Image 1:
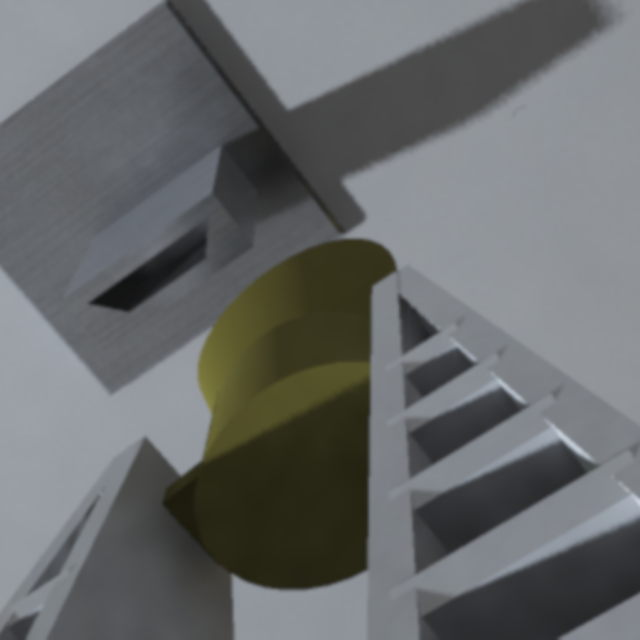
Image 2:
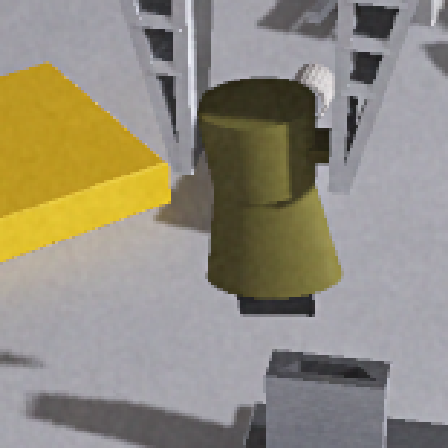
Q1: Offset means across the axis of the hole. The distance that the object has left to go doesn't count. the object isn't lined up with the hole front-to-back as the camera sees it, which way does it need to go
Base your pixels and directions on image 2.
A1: forward, toward the camera
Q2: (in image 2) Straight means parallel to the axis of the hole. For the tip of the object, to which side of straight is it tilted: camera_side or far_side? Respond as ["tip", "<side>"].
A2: ["tip", "far_side"]
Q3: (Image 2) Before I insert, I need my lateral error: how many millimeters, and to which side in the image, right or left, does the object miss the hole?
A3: 10 mm, left
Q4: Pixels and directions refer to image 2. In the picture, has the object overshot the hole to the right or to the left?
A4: It has overshot to the left.
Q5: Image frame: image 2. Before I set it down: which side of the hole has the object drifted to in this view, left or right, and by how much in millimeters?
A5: Left, 10 millimeters
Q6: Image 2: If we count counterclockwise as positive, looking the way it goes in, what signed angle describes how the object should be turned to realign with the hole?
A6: -3°
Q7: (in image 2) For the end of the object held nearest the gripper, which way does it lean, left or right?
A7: left
